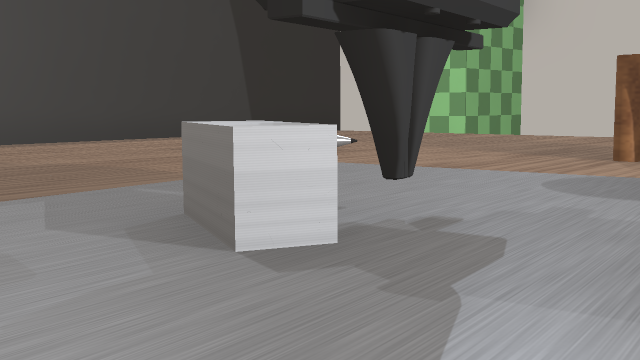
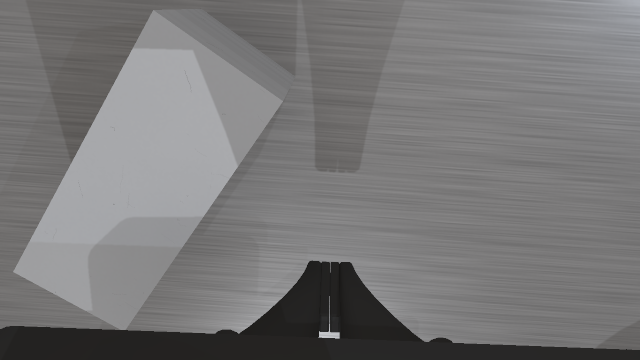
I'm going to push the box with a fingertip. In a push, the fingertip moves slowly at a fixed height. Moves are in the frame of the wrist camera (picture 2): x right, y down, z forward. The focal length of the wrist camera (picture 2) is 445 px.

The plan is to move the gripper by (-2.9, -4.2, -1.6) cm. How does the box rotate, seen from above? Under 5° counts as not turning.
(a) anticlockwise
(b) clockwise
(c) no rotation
a

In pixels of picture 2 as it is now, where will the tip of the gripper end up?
(216, 117)

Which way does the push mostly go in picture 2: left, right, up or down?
up

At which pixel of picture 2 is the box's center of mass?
(163, 168)
